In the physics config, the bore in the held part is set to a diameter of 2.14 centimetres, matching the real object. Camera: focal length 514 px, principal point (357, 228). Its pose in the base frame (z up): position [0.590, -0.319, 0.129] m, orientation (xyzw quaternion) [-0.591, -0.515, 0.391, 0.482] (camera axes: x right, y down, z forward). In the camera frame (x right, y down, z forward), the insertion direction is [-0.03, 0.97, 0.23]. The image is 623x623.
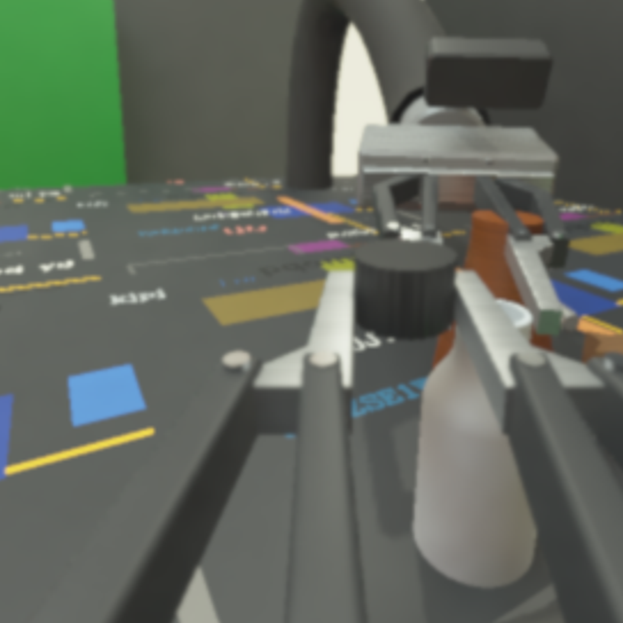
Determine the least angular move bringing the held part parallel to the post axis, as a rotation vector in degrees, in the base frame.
[-2, -2, 0]

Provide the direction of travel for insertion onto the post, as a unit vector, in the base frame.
[0.00, 0.00, -1.00]

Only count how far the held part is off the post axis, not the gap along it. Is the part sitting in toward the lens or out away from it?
in
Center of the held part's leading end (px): (403, 317)
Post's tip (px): (494, 311)
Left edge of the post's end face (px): (459, 307)
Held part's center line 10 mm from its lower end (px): (404, 281)
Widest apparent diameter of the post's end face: 72 px
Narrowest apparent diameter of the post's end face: 25 px
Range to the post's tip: 15.0 cm
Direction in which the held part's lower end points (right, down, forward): [0.00, 0.96, 0.26]

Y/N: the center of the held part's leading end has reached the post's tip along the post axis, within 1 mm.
Yes
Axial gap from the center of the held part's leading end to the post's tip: 0.8 mm
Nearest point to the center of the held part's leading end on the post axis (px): (494, 308)
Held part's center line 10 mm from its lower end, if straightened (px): (405, 281)
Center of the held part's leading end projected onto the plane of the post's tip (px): (403, 319)
